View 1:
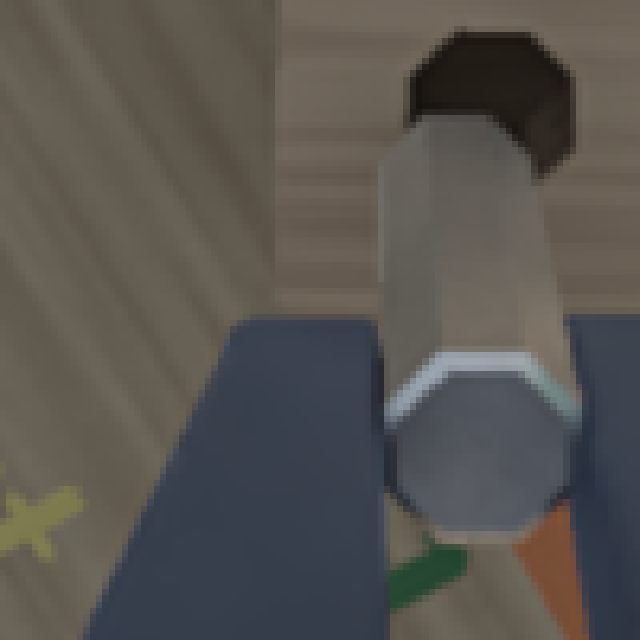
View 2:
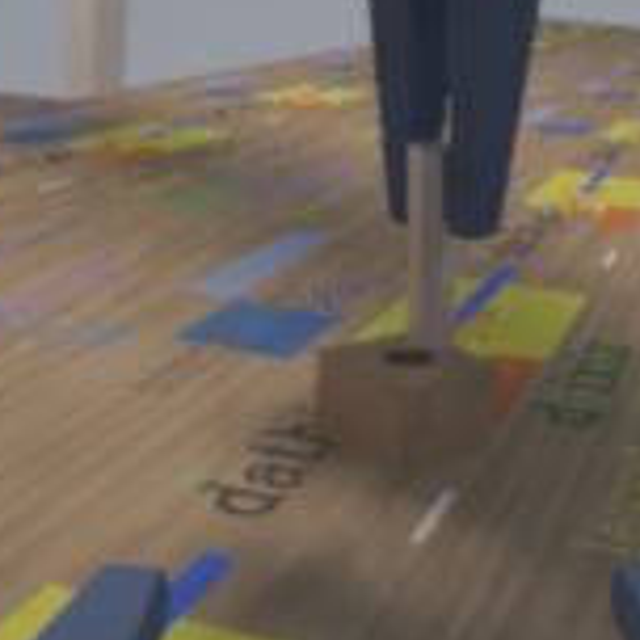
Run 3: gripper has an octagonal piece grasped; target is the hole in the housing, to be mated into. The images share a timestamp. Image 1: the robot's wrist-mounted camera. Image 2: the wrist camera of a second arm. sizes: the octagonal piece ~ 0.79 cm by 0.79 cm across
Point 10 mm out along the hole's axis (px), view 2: x=412, y=301
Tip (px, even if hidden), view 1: x=454, y=185
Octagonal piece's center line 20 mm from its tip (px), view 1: x=468, y=320
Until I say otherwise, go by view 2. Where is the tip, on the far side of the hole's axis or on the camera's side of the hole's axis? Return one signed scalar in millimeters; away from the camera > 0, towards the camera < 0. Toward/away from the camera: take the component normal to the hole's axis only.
1.0
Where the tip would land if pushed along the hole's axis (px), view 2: x=429, y=357
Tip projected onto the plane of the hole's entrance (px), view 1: x=454, y=172
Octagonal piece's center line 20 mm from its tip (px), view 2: x=432, y=232
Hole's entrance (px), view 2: x=408, y=357
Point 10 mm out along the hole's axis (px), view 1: x=490, y=177
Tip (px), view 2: x=430, y=346
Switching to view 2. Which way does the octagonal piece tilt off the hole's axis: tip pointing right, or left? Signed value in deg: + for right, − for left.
3
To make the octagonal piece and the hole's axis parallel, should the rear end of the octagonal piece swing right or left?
Right
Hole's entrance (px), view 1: x=490, y=113
